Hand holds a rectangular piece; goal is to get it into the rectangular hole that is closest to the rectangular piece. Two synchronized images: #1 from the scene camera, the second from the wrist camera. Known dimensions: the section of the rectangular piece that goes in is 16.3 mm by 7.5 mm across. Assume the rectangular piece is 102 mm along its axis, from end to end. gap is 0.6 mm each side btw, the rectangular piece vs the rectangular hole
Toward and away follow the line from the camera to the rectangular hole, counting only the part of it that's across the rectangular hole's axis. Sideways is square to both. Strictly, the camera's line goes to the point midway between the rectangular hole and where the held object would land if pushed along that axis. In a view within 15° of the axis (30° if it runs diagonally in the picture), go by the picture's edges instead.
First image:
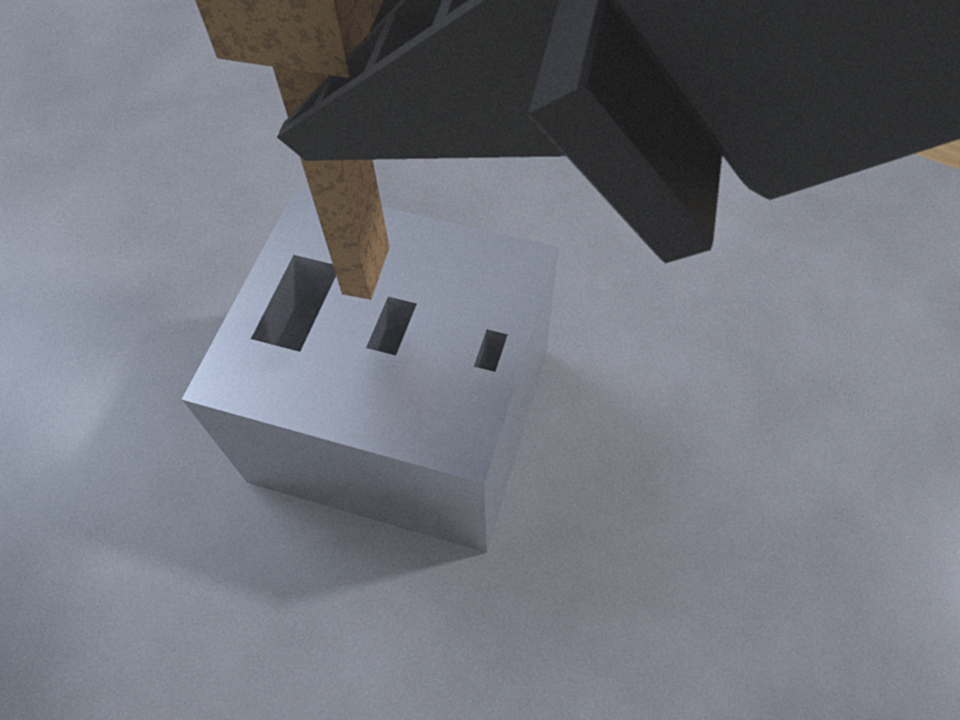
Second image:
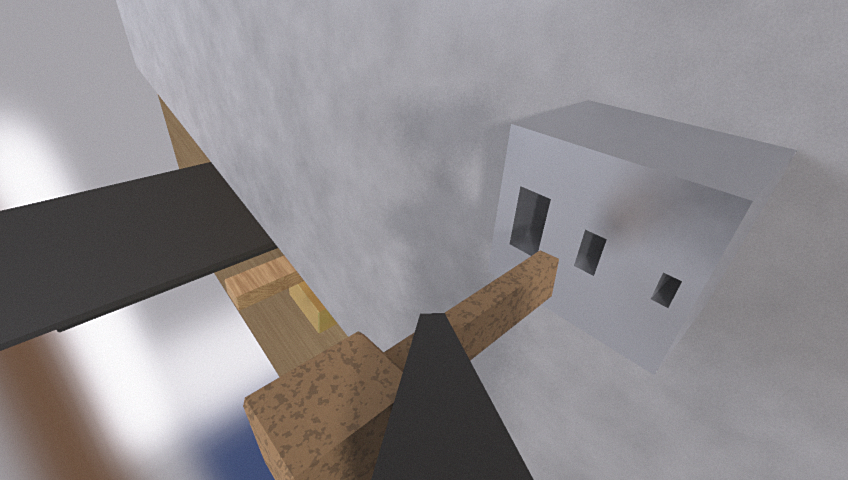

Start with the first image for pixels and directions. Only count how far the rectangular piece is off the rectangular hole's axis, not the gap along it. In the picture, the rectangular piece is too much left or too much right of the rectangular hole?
Too much left
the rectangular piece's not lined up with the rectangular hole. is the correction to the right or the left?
to the right
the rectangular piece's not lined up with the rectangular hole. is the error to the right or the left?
to the left
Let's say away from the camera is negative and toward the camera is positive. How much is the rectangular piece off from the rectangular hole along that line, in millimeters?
-2 mm
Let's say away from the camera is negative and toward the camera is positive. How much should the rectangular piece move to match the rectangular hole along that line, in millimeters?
+2 mm
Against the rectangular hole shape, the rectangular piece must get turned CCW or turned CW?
CW
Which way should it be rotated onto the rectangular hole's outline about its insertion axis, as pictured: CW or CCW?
CW
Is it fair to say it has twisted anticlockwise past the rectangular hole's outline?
Yes
